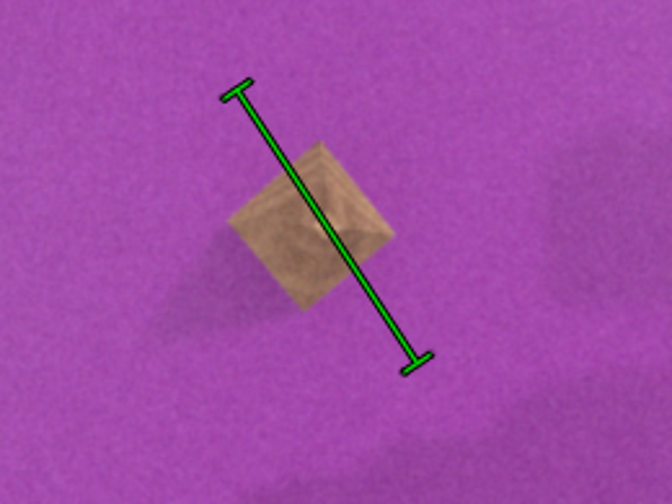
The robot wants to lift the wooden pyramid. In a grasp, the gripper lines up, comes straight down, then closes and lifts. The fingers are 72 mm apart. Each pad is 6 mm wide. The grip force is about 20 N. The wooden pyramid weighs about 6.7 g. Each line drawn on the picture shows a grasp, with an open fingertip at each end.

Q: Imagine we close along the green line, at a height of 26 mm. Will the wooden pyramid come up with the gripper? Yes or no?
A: Yes
